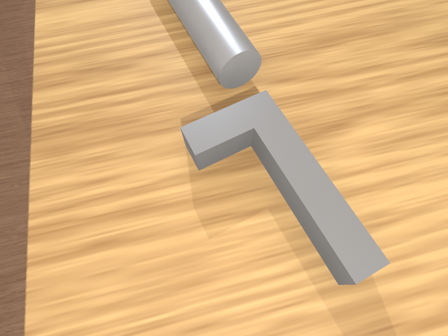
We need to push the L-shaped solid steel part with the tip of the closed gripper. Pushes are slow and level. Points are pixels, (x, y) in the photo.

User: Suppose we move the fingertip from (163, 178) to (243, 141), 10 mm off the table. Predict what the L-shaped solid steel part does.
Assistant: It slides, and turns clockwise by about 20° (seen from above).
